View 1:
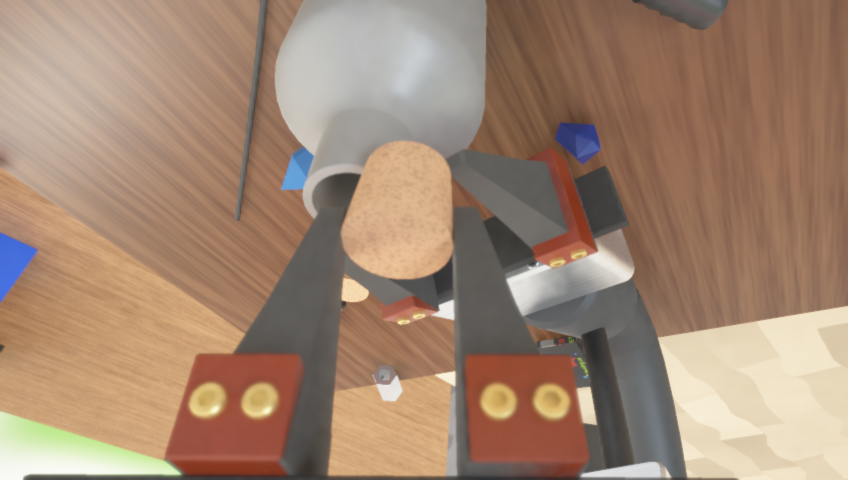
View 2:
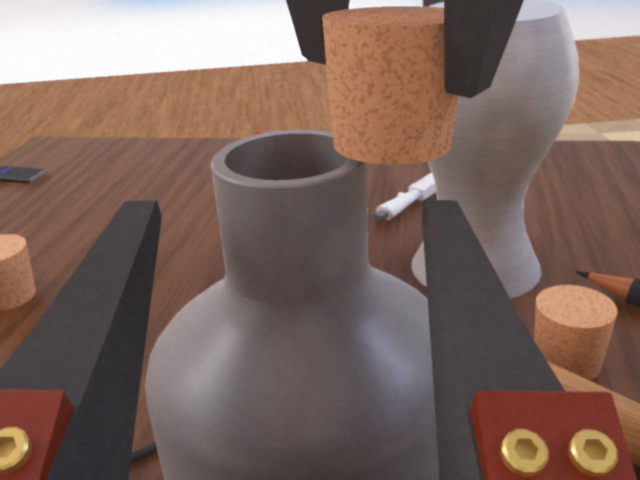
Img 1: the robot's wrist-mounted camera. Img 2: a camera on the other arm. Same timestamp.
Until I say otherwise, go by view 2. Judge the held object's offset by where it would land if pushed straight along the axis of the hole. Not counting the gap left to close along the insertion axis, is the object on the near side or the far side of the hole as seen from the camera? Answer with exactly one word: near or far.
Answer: far
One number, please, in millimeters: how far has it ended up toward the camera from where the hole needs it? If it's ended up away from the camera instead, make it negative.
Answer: -1 mm
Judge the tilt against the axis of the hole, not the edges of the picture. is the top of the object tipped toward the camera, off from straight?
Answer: no
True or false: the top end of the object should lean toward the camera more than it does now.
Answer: True
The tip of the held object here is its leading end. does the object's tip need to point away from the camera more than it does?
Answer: yes
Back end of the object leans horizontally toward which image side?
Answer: Right
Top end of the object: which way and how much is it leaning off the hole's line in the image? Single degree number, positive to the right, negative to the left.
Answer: 2°
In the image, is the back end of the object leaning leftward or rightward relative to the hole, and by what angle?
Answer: Rightward, 2°
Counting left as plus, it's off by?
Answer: -21 mm
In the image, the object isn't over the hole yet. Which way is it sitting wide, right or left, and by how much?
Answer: Right, 21 mm
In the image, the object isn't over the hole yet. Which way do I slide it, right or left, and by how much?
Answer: Left, 21 mm
